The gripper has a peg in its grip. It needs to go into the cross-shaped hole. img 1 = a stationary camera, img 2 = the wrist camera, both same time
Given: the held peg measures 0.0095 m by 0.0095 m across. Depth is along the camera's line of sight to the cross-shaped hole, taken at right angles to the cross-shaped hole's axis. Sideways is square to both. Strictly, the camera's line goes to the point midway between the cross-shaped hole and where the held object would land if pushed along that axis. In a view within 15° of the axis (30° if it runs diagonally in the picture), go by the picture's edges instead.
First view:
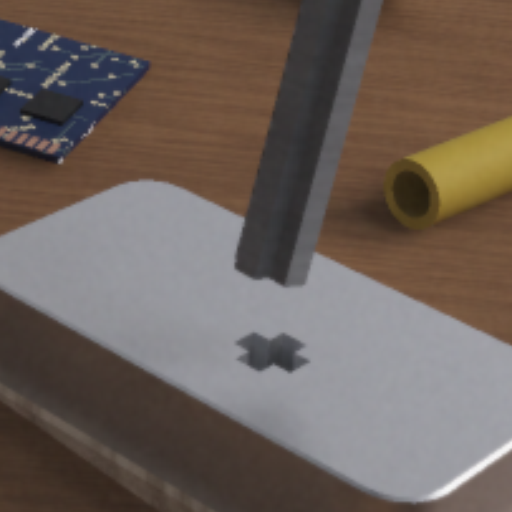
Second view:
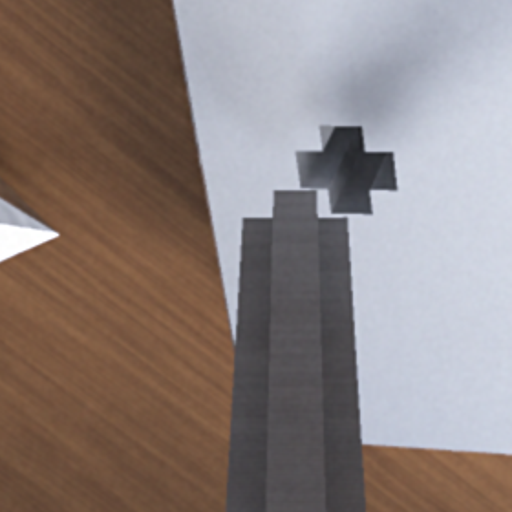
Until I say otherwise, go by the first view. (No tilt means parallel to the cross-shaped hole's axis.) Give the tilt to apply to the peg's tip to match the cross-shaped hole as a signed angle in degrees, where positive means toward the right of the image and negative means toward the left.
+9°

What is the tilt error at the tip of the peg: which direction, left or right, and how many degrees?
Left, 9°

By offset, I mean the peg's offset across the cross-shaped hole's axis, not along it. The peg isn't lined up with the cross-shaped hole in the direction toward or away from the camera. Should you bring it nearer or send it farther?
Farther

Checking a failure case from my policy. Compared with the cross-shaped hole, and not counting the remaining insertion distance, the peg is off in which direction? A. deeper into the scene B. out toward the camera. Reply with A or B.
B

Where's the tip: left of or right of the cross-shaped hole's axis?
Left

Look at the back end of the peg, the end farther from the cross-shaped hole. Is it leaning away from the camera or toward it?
Away

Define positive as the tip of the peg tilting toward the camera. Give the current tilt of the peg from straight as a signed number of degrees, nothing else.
13

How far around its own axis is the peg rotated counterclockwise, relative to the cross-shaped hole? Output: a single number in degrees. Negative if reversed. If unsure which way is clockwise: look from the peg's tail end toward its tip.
-7

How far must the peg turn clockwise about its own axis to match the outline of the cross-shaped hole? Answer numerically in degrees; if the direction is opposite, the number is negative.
-7
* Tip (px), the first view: (269, 273)
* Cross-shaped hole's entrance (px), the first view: (271, 352)
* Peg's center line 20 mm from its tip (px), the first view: (307, 128)
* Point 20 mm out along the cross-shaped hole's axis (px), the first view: (285, 220)
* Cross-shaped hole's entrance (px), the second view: (346, 170)
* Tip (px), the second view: (295, 233)
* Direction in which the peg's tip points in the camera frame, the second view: [-0.02, -0.46, 0.89]
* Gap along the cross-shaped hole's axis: 12.5 mm
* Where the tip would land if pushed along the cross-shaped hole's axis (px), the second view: (328, 166)
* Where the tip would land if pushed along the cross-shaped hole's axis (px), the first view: (261, 355)

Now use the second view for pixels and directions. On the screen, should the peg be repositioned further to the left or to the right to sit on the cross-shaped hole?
It should be repositioned further to the right.

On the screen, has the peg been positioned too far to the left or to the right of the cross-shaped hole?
It has been positioned too far to the left.
